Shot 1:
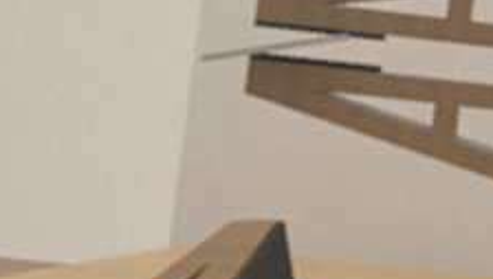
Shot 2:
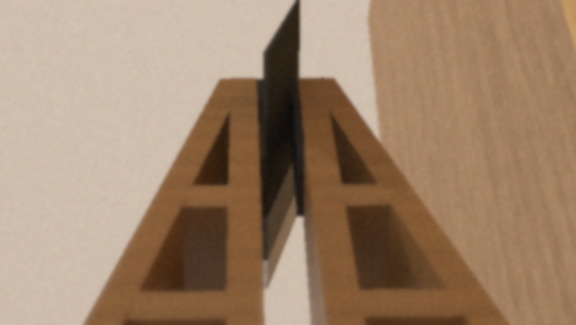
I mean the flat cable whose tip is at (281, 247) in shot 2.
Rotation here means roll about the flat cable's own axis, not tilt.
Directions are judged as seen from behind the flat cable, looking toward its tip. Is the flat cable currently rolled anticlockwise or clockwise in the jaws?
Clockwise
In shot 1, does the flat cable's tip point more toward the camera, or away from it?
Toward
